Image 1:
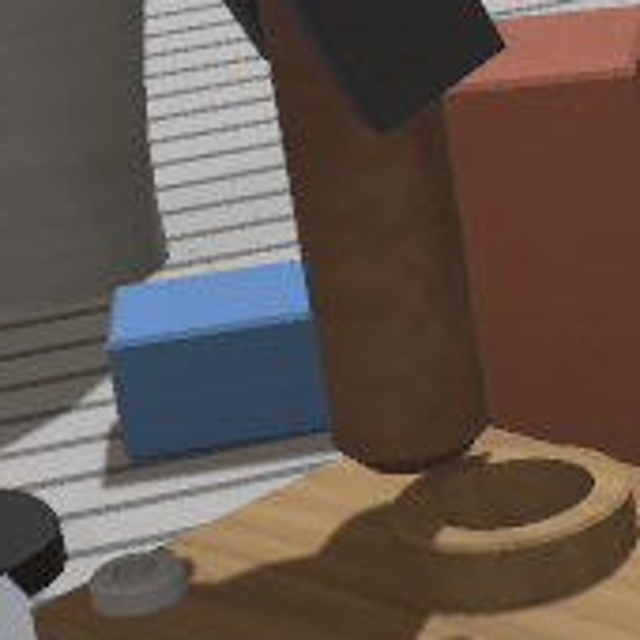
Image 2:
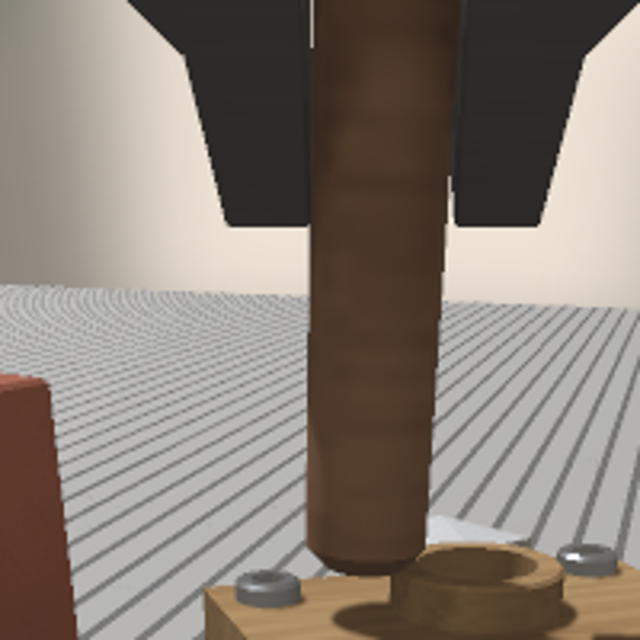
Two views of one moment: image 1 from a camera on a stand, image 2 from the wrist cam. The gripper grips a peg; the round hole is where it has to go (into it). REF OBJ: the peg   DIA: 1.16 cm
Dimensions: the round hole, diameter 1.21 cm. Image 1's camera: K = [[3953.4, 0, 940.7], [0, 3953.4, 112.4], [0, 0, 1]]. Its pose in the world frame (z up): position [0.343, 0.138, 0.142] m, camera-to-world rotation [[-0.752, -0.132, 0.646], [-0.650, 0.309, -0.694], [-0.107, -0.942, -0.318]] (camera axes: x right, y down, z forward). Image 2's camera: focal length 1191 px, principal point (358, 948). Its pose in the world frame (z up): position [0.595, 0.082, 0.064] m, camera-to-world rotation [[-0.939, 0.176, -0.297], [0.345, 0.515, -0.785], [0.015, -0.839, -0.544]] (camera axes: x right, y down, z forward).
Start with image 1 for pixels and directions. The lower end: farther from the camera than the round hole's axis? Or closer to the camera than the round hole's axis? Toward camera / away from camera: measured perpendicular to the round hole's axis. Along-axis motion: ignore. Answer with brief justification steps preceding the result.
Image 1: lower end at (415, 452), round hole at (509, 493)
Image 2: lower end at (364, 566), round hole at (477, 563)
Let g be the gap along the axis, d the offset away from image 1's camera, and s the offset to the right in image 1
s ≈ -6.1 mm
In image 1 it looks 4.0 mm out along the axis: 0.92 g + 0.39 d = 4.0
In image 2 it looks -10.9 mm across the axis (right is positive): -0.97 d + 0.22 s = -10.9
Solving: g = 0.2 mm, d = 9.9 mm
Answer: Farther
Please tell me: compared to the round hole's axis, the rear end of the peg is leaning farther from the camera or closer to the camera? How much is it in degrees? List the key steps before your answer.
Lower end at (415, 452)
20 mm back along its center line: (375, 195)
If it were straight, that would be at (373, 194)
The difference has a component of 2.0 px closer to the camera
At about 4.51 px/mm, that's 2.0 / 4.51 = 0.4 mm
Its rear end leans asin(0.4 / 20) = 1° that way, so its lower end points farther from the camera
Answer: Closer, 1 deg
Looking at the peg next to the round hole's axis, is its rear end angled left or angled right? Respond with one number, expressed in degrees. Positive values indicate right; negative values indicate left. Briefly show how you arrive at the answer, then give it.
Lower end at (415, 452)
20 mm back along its center line: (375, 195)
If it were straight, that would be at (373, 194)
The difference has a component of 1.2 px right
At about 14.27 px/mm, that's 1.2 / 14.27 = 0.1 mm
Its rear end leans asin(0.1 / 20) = 0° that way
Answer: 0
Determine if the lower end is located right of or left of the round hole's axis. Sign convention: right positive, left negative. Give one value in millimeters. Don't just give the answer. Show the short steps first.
Lower end at (415, 452), round hole at (509, 493)
Gap along the axis ≈ 0.2 mm
Pushed straight in, it lands at (416, 455)
Its miss has a component of 85.6 px left
Scale that way ≈ 14.13 px/mm
Offset = 85.6 / 14.13 = 6.1 mm
Answer: -6.1
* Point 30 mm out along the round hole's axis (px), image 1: (446, 91)
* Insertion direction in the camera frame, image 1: [0.11, 0.94, 0.32]
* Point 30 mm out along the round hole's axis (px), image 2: (501, 208)
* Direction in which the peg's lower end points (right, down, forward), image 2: [-0.04, 0.84, 0.55]
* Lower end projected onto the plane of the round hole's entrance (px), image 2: (364, 568)
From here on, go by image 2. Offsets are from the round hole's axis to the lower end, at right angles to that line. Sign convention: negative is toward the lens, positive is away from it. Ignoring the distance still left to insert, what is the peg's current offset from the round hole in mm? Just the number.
-3.2
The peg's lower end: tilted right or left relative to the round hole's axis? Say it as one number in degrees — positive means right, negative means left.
-1
